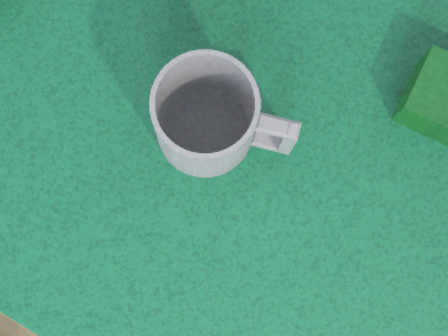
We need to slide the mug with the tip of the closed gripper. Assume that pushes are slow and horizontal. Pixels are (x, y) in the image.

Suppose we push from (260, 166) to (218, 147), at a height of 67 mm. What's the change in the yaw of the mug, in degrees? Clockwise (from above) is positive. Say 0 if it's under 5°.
25

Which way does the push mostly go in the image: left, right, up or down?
left
